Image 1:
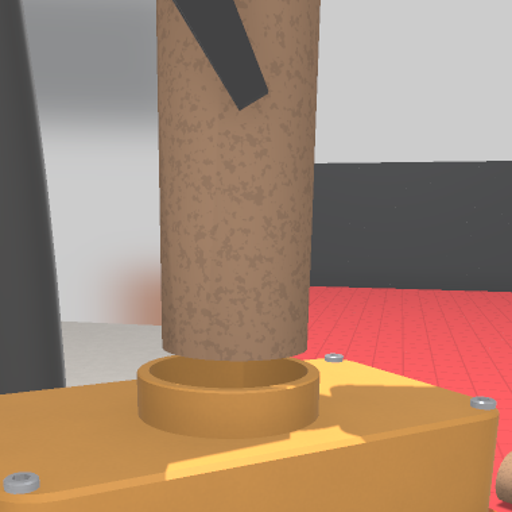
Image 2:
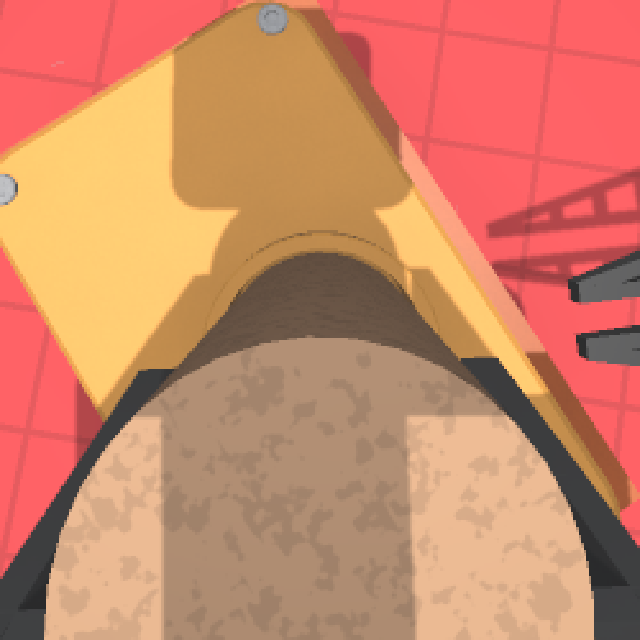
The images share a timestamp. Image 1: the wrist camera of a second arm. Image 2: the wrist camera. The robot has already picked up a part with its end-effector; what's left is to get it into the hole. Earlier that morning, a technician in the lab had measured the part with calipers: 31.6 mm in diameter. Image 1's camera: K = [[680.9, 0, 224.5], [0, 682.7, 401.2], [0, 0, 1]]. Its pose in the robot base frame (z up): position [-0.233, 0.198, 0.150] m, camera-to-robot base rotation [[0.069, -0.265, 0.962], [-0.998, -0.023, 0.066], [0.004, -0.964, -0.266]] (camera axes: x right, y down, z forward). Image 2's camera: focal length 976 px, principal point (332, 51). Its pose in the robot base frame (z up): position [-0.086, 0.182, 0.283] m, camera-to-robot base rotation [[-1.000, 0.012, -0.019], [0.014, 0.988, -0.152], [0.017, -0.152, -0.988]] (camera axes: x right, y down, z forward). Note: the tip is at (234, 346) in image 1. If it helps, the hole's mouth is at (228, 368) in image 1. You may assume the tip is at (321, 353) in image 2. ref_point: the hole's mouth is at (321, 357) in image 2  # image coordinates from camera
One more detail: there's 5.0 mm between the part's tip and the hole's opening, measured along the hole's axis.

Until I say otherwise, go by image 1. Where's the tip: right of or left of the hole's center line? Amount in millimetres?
Right, 1 mm
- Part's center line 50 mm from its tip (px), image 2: (321, 423)
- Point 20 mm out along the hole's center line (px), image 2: (322, 379)
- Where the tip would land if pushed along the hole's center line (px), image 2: (321, 348)
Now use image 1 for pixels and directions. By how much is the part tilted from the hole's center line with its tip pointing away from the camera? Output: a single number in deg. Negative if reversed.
0
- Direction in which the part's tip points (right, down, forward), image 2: [-0.01, 0.15, 0.99]
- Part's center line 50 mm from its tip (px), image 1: (237, 97)
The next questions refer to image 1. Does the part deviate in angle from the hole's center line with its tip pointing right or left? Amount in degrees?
0°
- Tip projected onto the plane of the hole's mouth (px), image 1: (234, 368)
